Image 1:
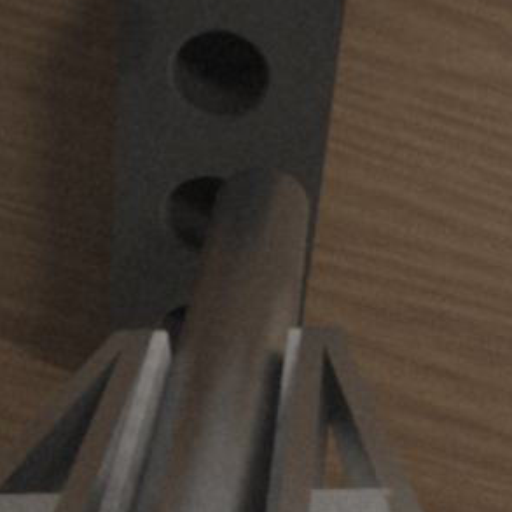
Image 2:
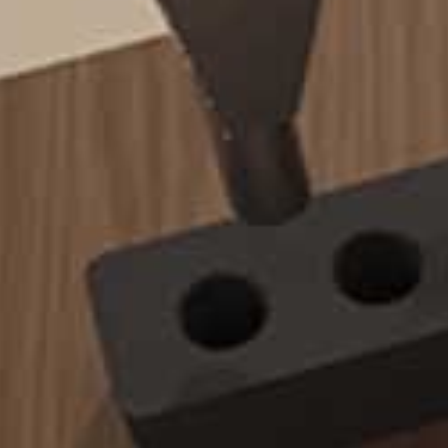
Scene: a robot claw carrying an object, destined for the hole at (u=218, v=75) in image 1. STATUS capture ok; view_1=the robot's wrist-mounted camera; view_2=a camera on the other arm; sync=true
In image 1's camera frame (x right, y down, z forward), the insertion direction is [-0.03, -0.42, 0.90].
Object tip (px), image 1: (262, 207)
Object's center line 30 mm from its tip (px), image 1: (226, 402)
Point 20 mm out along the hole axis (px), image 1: (197, 161)
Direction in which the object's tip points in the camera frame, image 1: [0.01, -0.43, 0.90]
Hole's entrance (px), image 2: (223, 311)
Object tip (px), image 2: (269, 191)
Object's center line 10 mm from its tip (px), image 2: (257, 145)
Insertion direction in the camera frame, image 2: [0.02, 0.49, 0.87]
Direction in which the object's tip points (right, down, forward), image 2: [0.01, 0.46, 0.89]
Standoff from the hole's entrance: 12.4 mm
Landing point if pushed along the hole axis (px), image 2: (285, 248)
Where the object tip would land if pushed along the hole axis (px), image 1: (268, 152)

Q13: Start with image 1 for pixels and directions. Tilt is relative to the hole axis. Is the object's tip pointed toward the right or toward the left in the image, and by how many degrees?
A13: Toward the right, 2°

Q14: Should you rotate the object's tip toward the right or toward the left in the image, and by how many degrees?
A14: Toward the left, 2°

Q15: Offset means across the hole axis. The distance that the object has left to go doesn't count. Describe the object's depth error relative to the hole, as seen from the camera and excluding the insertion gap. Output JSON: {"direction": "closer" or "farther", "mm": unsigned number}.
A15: {"direction": "farther", "mm": 9.6}

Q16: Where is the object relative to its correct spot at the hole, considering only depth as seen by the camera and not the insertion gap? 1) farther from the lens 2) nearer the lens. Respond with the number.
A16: 1

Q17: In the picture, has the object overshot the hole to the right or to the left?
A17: It has overshot to the right.

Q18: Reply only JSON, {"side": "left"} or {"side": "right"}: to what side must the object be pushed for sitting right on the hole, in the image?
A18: {"side": "left"}

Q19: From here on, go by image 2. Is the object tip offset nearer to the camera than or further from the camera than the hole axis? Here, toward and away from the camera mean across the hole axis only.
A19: Further

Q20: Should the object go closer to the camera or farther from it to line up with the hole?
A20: Closer
